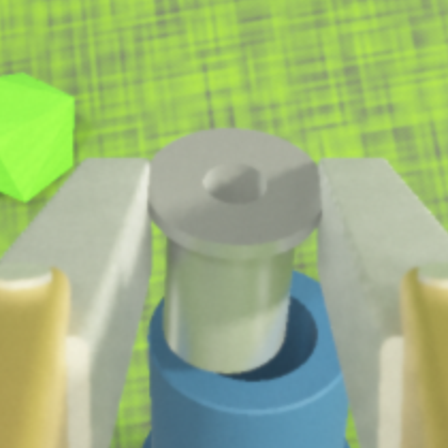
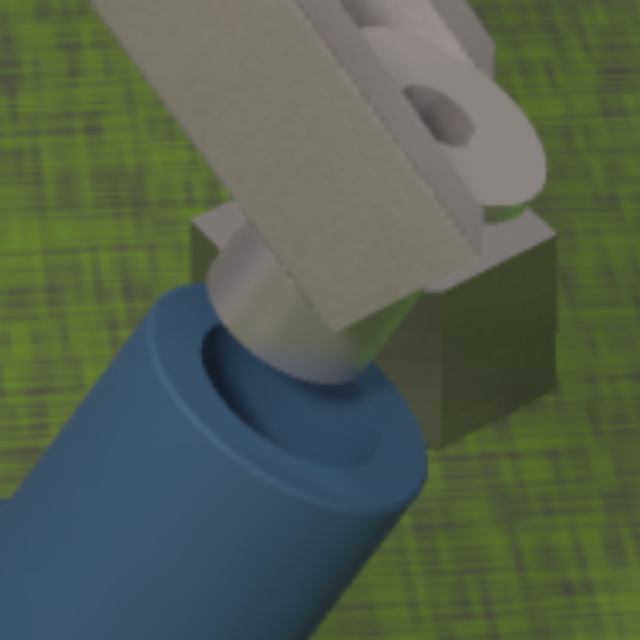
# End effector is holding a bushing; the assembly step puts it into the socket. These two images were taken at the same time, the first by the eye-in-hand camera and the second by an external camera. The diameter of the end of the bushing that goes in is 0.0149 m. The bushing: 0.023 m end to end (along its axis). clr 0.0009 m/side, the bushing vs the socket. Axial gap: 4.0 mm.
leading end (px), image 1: (224, 326)
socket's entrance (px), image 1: (251, 331)
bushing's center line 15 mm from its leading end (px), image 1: (231, 235)
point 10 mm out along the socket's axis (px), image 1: (253, 273)
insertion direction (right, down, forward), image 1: [-0.02, 0.79, 0.61]
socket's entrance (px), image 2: (291, 393)
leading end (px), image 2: (287, 317)
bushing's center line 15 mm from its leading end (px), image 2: (385, 185)
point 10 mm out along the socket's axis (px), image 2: (358, 304)
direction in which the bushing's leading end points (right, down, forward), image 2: [-0.59, 0.74, 0.32]
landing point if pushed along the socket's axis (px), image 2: (261, 352)
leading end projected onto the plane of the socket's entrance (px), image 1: (223, 348)
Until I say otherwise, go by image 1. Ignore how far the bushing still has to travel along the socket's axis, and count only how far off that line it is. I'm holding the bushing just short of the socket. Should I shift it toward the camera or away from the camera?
I should shift it away from the camera.
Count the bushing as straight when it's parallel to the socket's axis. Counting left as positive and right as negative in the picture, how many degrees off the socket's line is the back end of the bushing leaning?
-2°
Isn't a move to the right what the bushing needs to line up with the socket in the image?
Yes
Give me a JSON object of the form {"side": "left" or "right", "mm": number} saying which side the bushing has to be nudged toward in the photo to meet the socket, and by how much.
{"side": "right", "mm": 3}
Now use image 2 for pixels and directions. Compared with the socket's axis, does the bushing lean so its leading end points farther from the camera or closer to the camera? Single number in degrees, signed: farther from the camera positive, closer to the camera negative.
3
